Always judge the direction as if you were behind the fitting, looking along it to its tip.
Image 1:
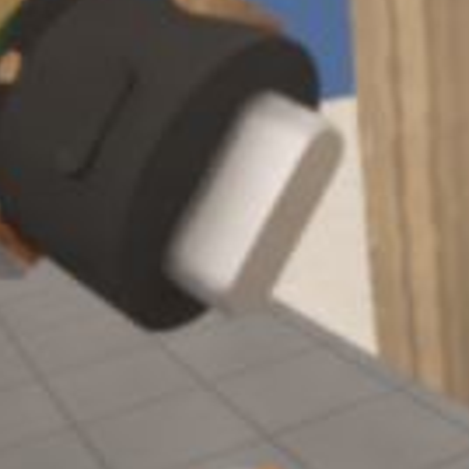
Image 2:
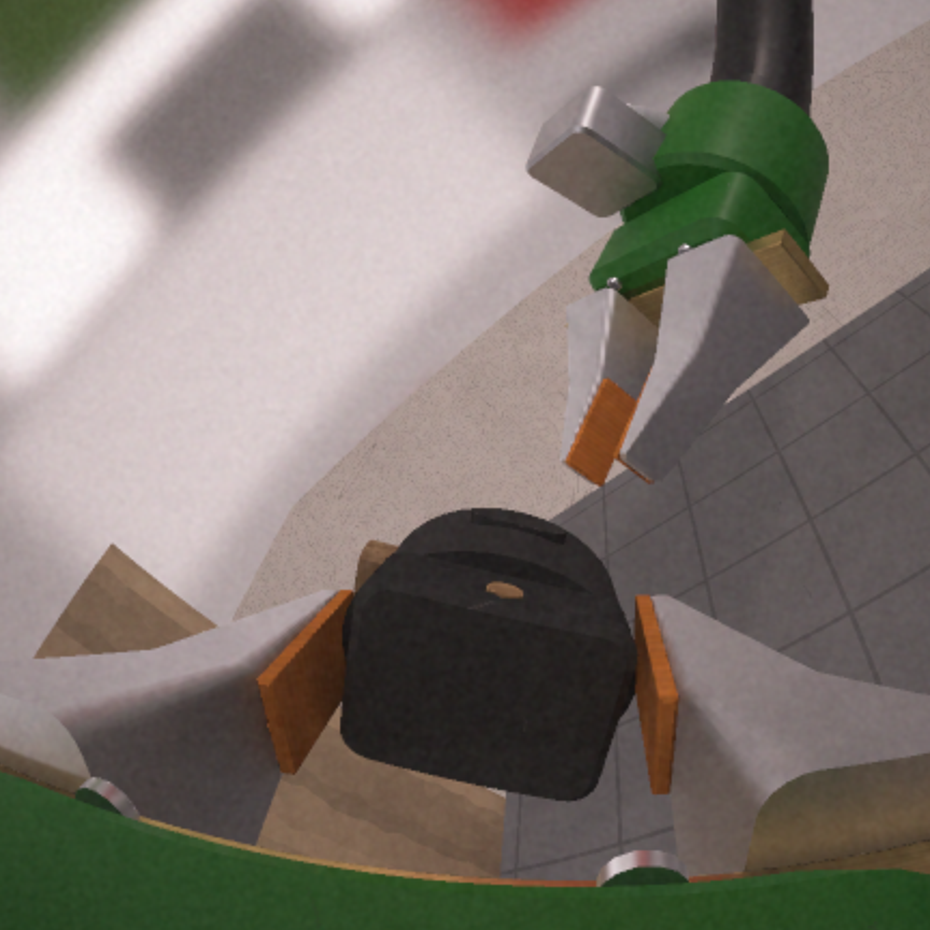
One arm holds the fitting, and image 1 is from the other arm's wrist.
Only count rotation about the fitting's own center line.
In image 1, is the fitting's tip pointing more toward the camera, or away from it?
Toward

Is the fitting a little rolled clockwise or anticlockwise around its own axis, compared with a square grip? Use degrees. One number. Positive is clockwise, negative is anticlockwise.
13.9

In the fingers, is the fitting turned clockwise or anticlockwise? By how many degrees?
Clockwise, 13.9°
